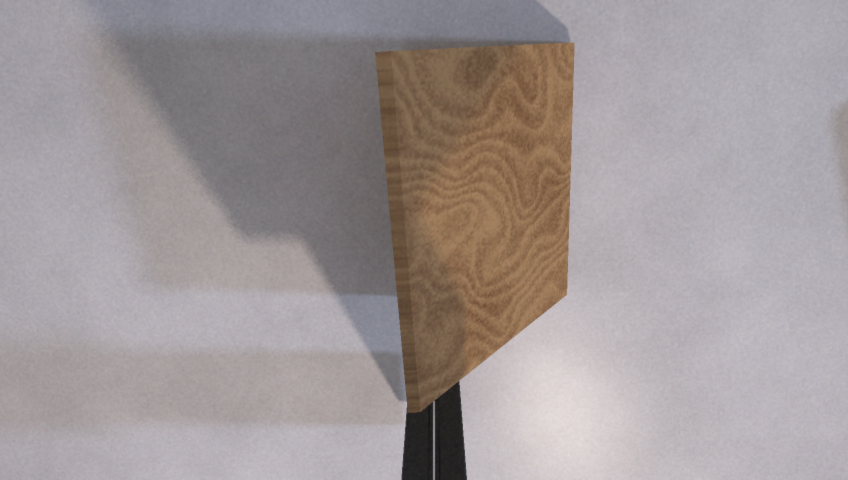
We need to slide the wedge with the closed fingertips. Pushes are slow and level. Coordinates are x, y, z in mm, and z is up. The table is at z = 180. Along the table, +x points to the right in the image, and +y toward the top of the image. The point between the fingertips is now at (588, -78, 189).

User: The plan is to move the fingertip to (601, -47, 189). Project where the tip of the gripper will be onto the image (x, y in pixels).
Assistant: (492, 295)

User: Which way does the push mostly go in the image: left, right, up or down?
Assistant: up

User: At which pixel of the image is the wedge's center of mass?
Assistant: (468, 199)

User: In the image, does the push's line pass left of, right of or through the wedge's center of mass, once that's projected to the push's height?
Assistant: Right of it

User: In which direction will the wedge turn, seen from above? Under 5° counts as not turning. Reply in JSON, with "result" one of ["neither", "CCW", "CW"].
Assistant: {"result": "CCW"}

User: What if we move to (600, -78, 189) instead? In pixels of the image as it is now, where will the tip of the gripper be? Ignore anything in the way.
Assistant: (481, 413)

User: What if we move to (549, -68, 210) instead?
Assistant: (232, 437)

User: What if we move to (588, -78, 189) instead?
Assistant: (434, 412)

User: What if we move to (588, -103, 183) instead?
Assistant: (433, 478)
